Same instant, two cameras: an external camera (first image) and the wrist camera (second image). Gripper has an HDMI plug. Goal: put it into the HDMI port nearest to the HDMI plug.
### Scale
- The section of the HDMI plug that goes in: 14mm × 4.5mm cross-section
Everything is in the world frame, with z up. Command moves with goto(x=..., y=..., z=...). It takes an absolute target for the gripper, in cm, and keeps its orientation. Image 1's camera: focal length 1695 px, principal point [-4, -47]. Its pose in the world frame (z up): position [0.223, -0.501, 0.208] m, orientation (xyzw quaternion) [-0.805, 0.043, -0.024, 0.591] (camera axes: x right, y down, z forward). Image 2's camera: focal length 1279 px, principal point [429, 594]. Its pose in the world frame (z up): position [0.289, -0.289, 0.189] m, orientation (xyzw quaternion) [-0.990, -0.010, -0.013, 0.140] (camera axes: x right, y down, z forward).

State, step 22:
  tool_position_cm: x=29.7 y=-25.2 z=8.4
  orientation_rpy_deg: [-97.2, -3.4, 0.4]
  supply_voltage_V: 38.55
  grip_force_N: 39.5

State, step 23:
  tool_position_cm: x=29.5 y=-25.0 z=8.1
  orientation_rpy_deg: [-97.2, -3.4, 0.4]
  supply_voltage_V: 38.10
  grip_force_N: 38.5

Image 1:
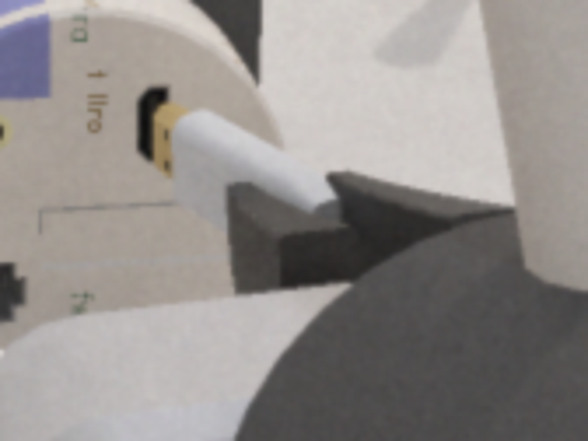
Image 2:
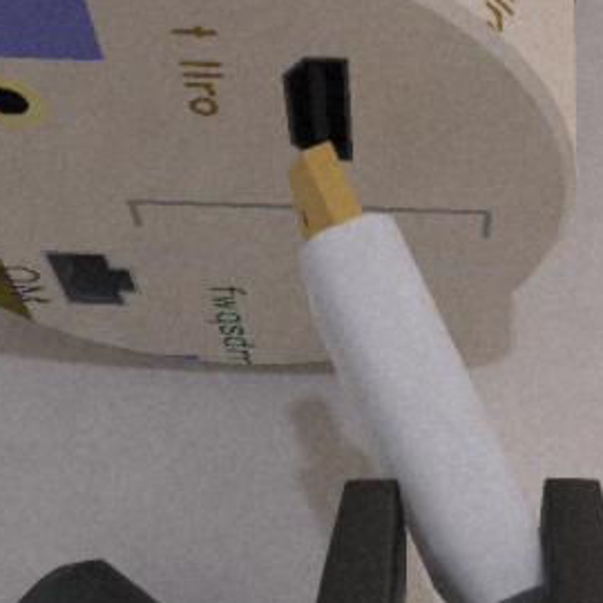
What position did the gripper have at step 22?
x=29.7 y=-25.2 z=8.4

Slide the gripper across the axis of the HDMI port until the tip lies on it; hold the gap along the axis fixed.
goto(x=29.5, y=-25.0, z=8.0)
